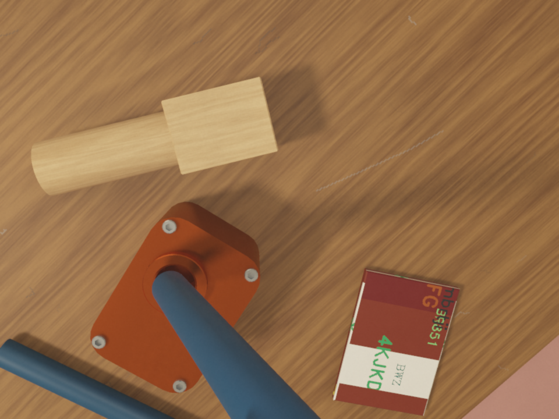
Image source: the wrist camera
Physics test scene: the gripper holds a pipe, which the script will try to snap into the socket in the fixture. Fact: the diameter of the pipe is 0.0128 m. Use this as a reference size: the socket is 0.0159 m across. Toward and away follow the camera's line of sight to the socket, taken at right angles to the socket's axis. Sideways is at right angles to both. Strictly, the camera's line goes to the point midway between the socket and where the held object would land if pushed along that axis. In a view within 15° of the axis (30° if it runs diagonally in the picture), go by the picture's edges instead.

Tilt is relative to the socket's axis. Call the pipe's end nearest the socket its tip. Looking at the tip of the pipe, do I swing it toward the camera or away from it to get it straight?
Toward
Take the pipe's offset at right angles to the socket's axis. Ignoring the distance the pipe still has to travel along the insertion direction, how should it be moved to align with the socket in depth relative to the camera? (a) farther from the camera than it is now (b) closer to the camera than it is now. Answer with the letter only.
a
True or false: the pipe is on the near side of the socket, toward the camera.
True
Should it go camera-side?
No.
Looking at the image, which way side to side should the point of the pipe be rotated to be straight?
Right
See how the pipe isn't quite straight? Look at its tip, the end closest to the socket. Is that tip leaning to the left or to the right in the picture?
Left
